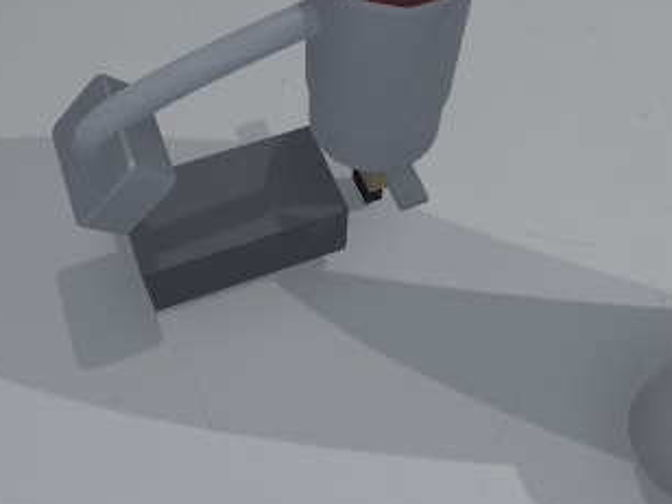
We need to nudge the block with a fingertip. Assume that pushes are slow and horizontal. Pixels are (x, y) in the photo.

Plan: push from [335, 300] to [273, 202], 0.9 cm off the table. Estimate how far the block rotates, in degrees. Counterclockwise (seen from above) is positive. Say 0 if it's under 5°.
45
